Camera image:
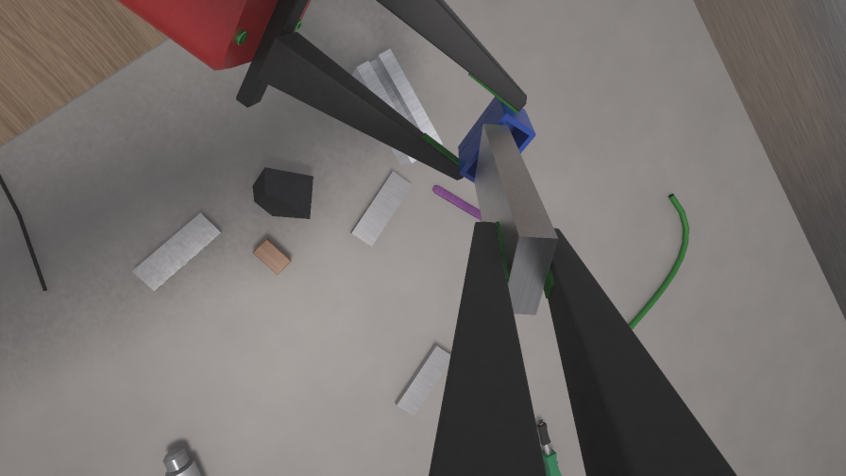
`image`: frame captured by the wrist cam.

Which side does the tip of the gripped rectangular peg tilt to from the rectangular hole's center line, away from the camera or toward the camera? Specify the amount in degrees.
Away, 1°
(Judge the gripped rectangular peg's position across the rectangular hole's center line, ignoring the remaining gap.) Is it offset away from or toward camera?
Toward
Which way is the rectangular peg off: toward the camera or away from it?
Toward the camera, 2.5 mm.
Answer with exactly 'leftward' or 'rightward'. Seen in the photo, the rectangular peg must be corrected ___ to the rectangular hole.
rightward
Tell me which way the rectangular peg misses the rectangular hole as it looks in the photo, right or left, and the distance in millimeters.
Left, 2.1 millimeters
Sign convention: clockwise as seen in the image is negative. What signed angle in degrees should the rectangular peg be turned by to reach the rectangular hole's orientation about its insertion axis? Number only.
-28
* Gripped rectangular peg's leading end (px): (490, 155)
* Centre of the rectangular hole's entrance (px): (496, 154)
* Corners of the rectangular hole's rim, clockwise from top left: (506, 120), (529, 135), (487, 186), (465, 172)
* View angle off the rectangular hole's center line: 26°
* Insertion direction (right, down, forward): [0.05, -0.58, 0.81]
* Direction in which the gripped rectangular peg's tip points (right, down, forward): [0.01, -0.56, 0.83]
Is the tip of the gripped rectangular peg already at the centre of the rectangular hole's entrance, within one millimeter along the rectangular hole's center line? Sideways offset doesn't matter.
No
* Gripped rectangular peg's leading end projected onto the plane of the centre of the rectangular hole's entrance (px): (489, 150)
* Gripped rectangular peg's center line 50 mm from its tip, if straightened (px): (507, 240)
